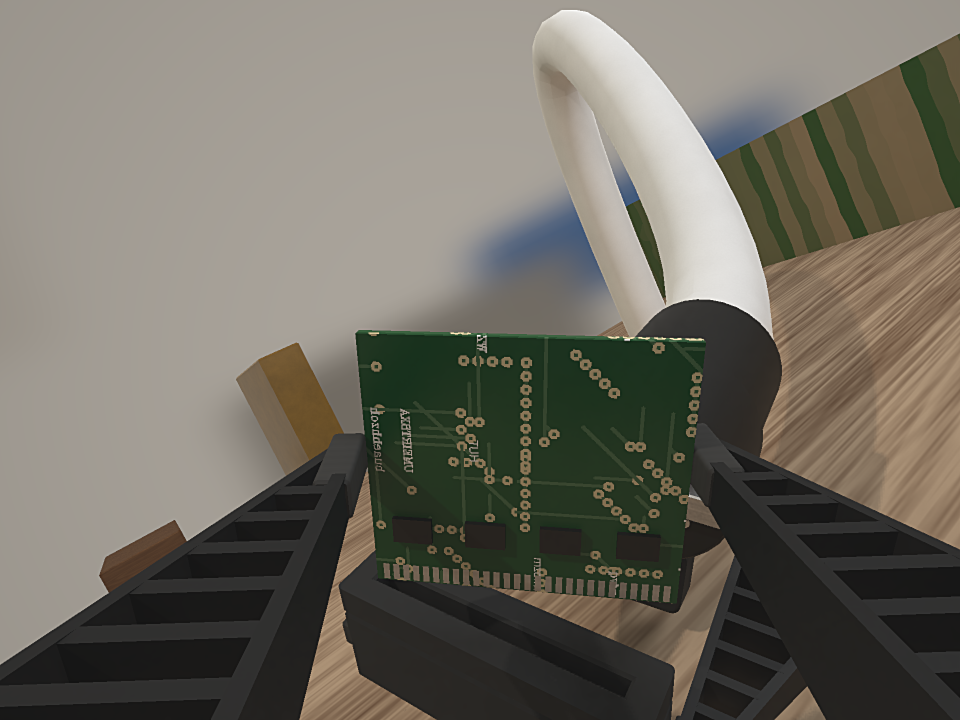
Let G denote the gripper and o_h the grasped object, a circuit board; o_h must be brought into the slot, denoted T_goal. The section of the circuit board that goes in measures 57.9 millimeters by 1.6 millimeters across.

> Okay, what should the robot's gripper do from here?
Tilt the circuit board's tail end 4 degrees left and 5 degrees toward the camera, pivoting on its leading end. Twist it 25 degrees clockwise, as seen from its tail end. Shift the circuit board 7 mm left and 4 mm away from the camera. Then push it straight in.

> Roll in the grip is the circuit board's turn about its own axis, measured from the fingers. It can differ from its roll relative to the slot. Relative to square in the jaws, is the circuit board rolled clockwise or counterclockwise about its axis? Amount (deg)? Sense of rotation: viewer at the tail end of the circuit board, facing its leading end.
Clockwise, 10 degrees
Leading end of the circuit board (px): (522, 588)
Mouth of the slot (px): (489, 622)
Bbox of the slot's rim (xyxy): [375, 567, 632, 695]
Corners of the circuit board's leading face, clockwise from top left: (384, 573), (670, 598), (671, 604), (382, 579)
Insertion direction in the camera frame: [0.08, 0.90, 0.42]
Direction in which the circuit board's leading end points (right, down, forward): [0.02, 0.94, 0.34]
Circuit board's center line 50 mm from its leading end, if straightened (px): (506, 356)
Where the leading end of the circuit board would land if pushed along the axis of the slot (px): (525, 633)
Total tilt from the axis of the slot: 6 degrees
